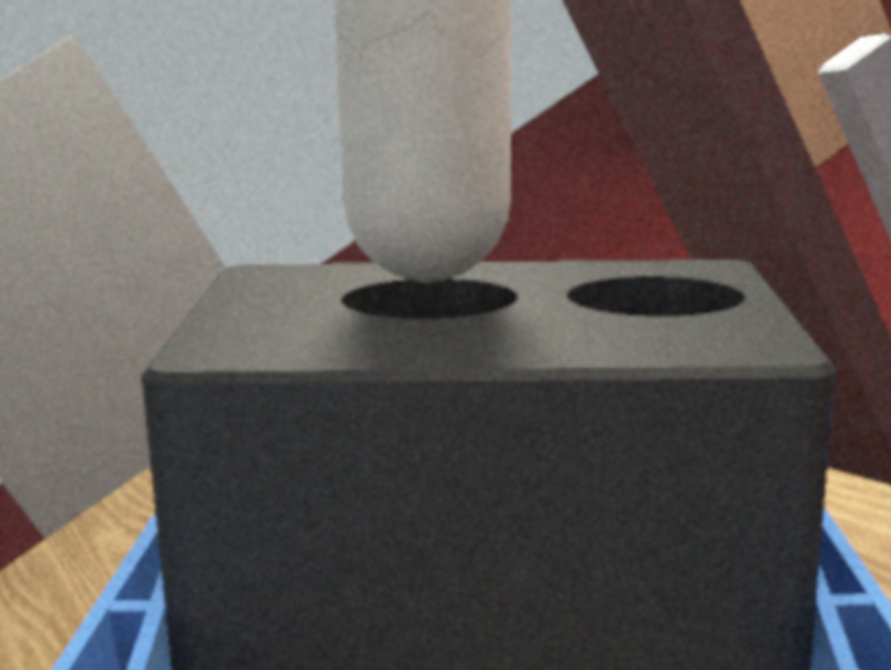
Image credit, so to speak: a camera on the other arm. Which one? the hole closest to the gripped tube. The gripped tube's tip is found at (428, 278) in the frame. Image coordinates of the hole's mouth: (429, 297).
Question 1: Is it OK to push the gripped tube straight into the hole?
Yes. It's lined up and straight, so push it straight in.

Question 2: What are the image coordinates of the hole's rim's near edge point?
(430, 319)

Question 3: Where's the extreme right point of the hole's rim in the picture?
(518, 295)

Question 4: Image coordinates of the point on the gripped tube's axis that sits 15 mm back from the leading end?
(425, 137)

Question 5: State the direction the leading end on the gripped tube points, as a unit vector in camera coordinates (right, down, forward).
[0.01, 0.92, 0.38]

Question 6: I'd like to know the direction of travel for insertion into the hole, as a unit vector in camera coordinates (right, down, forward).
[0.01, 0.92, 0.38]

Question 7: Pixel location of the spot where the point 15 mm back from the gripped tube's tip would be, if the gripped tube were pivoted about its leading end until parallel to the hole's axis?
(425, 137)

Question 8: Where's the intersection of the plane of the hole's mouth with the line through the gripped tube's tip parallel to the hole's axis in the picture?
(429, 296)
